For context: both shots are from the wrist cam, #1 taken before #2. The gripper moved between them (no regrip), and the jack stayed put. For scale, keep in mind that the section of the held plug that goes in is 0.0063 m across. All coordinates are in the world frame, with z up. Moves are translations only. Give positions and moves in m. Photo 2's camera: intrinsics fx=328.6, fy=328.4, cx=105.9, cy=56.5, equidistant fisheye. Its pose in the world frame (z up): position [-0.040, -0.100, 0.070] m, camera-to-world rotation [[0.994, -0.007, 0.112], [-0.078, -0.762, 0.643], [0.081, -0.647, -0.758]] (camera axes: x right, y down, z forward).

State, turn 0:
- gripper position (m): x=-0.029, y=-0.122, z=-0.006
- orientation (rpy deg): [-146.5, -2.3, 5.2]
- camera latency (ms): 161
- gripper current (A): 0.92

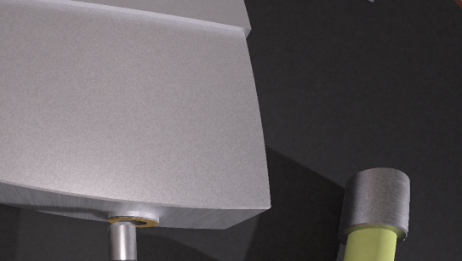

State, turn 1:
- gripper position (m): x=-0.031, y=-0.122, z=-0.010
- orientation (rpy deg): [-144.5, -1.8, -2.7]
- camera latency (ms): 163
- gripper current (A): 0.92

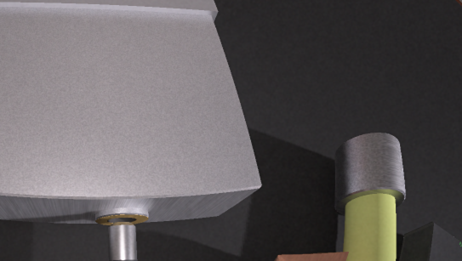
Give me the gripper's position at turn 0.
x=-0.029, y=-0.122, z=-0.006

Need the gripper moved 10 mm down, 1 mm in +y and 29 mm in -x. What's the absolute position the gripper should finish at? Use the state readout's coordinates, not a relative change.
x=-0.060, y=-0.121, z=-0.020

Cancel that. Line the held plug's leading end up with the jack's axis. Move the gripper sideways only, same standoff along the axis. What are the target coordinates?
x=-0.031, y=-0.122, z=-0.012
